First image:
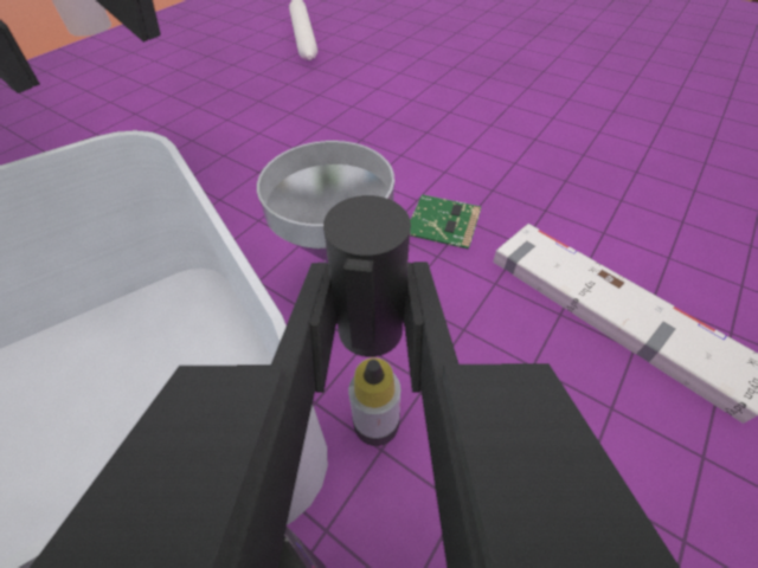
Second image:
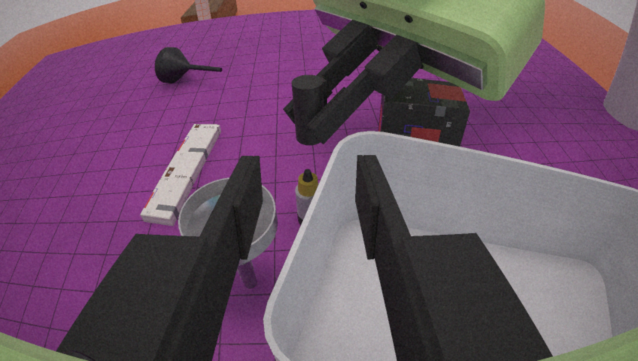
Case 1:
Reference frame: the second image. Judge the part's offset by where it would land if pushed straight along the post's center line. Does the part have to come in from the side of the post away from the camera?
Yes

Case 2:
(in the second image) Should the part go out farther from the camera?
No

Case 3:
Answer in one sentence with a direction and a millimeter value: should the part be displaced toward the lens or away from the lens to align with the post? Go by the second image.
It should be displaced 1.9 mm toward the lens.

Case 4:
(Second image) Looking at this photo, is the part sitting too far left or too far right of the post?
It's sitting too far right.

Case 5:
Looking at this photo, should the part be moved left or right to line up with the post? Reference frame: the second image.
It should be moved left.
